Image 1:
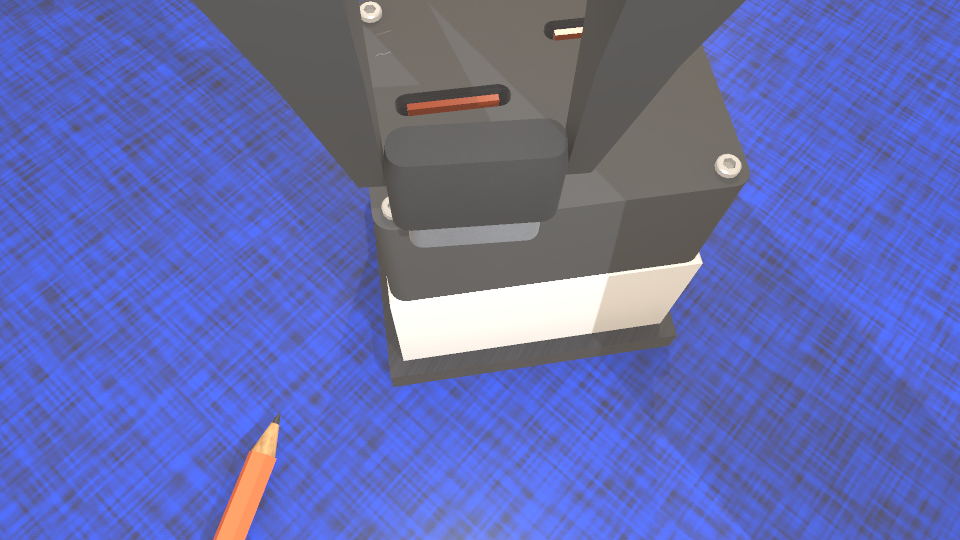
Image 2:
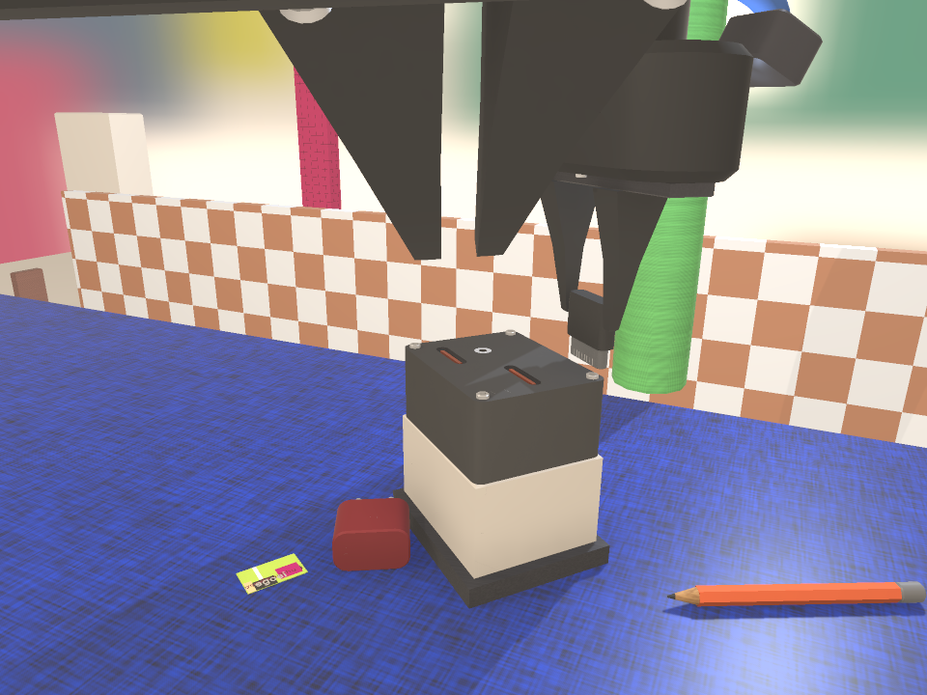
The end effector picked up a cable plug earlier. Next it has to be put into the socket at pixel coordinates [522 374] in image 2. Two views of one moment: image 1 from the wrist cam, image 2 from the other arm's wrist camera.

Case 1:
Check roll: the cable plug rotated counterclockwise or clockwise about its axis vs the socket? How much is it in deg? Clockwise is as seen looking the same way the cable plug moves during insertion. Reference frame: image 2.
Clockwise, 4°
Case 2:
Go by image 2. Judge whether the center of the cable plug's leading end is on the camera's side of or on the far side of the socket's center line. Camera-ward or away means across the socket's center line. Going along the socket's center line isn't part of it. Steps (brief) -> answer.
Image 2: leading end at (588, 360), socket at (522, 374)
Image 1: leading end at (474, 231), socket at (453, 99)
Let g be the gap along the axis, d the offset away from image 2's camera, and s the offset to the right in image 2
s ≈ 33.1 mm
In image 2 it looks 9.0 mm out along the axis: 0.94 g + 0.35 d - 0.02 s = 9.0
In image 1 it looks 4.1 mm across the axis (right is positive): 0.89 d - 0.46 s = 4.1
Solving: g = 2.2 mm, d = 21.7 mm
So: Far side
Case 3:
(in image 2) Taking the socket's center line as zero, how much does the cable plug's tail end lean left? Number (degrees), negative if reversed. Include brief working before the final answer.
Leading end at (588, 360)
30 mm back along its center line: (592, 304)
If it were straight, that would be at (592, 304)
The difference has a component of 0.0 px right
At about 1.99 px/mm, that's 0.0 / 1.99 = 0.0 mm
Its tail end leans asin(0.0 / 30) = 0° that way
So: 0
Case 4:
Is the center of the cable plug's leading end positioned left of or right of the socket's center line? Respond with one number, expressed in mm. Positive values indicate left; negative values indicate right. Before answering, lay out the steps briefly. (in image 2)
Leading end at (588, 360), socket at (522, 374)
Gap along the axis ≈ 2.2 mm
Pushed straight in, it lands at (587, 364)
Its miss has a component of 65.1 px right
Scale that way ≈ 1.97 px/mm
Offset = 65.1 / 1.97 = 33.0 mm
So: -33.0
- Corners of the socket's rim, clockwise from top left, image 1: (393, 95), (508, 82), (513, 104), (396, 117)
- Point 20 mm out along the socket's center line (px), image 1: (452, 42)
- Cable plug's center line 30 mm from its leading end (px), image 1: (476, 155)
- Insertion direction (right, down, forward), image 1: [-0.03, 0.42, 0.91]
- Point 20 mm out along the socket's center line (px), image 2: (523, 336)
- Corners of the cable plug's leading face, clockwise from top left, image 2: (568, 352), (578, 351), (609, 368), (598, 369)
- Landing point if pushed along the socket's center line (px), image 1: (474, 236)
